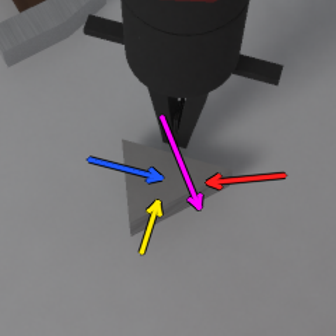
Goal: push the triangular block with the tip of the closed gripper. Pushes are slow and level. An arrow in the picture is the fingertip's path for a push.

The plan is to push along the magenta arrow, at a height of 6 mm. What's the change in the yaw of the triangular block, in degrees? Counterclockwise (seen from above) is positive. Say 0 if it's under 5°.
-33
